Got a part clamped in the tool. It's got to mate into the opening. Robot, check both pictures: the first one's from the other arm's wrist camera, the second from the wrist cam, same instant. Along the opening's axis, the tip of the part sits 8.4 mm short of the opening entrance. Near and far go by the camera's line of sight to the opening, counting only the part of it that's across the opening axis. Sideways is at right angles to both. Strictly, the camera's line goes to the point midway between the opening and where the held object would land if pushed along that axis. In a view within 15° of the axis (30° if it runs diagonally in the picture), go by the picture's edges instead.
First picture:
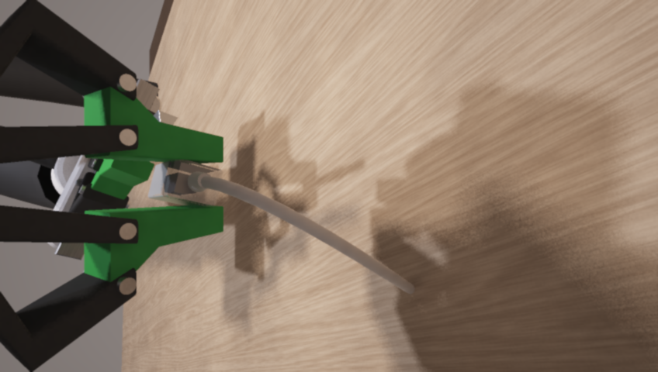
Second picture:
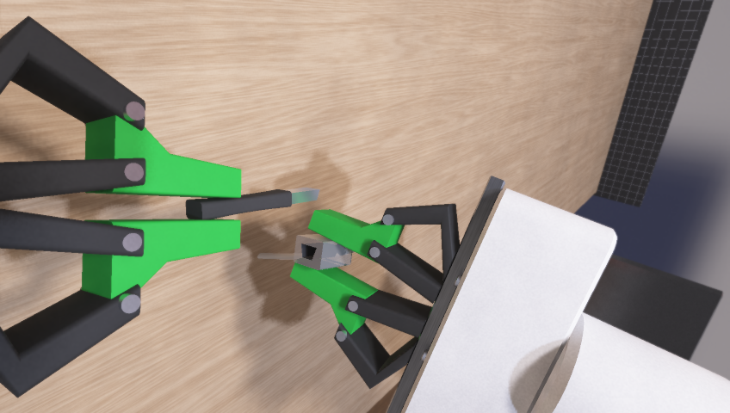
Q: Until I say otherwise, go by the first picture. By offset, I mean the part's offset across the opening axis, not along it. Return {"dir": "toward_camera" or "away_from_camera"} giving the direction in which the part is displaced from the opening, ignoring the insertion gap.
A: {"dir": "away_from_camera"}
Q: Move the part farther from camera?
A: No
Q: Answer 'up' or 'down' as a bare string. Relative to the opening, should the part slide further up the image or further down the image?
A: down
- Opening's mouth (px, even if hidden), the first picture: (174, 186)
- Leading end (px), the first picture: (167, 118)
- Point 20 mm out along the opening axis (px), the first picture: (159, 188)
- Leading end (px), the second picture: (313, 193)
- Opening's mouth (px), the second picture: (307, 252)
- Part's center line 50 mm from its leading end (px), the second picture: (204, 209)
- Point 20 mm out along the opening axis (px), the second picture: (274, 255)
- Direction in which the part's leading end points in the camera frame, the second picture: [0.59, -0.12, 0.80]
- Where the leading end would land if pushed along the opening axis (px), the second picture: (326, 194)
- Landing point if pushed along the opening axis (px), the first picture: (174, 114)
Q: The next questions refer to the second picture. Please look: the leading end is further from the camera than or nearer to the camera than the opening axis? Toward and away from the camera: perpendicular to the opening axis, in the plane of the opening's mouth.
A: Nearer
